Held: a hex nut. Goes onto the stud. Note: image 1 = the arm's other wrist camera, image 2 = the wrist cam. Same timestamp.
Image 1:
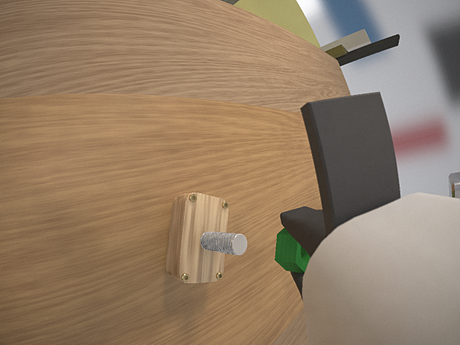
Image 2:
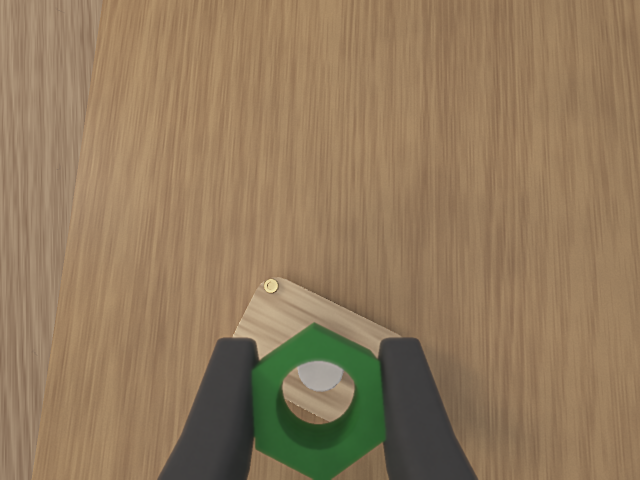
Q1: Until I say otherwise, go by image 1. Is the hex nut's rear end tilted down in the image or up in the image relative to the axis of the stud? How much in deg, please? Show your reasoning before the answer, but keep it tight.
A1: Leading end at (288, 246)
10 mm back along its center line: (302, 247)
If it were straight, that would be at (302, 247)
The difference has a component of 0.6 px down in the image
At about 1.72 px/mm, that's 0.6 / 1.72 = 0.3 mm
Its rear end leans asin(0.3 / 10) = 2° that way, so its leading end points up in the image
So: down, 2 degrees
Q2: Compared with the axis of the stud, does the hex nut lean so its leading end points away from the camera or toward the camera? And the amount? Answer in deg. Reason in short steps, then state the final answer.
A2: Leading end at (288, 246)
10 mm back along its center line: (302, 247)
If it were straight, that would be at (302, 247)
The difference has a component of 0.2 px toward the camera
At about 0.8 px/mm, that's 0.2 / 0.8 = 0.2 mm
Its rear end leans asin(0.2 / 10) = 1° that way, so its leading end points away from the camera
So: away, 1 degree
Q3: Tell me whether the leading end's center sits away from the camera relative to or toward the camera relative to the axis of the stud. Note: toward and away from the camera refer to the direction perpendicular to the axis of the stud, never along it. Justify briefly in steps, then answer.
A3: Leading end at (288, 246), stud at (240, 244)
Gap along the axis ≈ 37.1 mm
Pushed straight on, it lands at (242, 243)
Its miss has a component of 2.2 px away from the camera
Scale that way ≈ 0.98 px/mm
Offset = 2.2 / 0.98 = 2.2 mm
So: away
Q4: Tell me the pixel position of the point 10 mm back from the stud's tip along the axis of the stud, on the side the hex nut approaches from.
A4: (251, 245)
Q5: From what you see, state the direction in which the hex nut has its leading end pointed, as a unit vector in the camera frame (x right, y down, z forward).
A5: [-0.68, 0.16, 0.72]
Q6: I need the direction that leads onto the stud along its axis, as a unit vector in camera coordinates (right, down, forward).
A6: [-0.70, 0.18, 0.69]
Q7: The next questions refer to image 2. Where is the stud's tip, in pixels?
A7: (320, 367)
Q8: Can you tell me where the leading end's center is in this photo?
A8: (318, 386)
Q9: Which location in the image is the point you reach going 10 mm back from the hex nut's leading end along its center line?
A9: (318, 399)
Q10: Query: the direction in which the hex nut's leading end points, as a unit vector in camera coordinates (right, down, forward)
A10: [0.00, 0.12, 0.99]
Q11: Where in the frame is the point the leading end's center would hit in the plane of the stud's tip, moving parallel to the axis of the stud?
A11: (321, 360)
